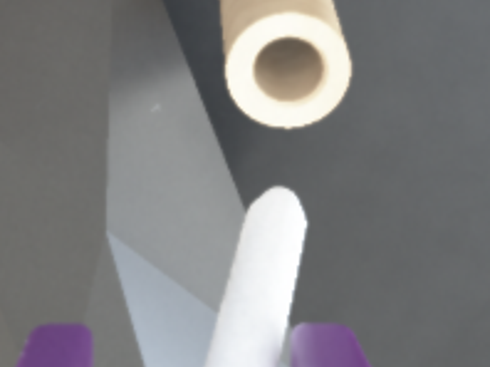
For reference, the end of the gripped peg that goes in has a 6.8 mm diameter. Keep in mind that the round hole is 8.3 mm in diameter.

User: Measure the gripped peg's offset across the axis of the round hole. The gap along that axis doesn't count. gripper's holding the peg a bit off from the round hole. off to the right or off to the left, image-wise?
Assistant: to the left
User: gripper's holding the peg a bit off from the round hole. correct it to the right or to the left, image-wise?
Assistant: to the right
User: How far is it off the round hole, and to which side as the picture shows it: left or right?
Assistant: 4 mm to the left
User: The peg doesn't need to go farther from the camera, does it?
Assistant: No, it doesn't.
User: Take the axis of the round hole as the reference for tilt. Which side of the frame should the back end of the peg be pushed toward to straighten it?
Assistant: Right
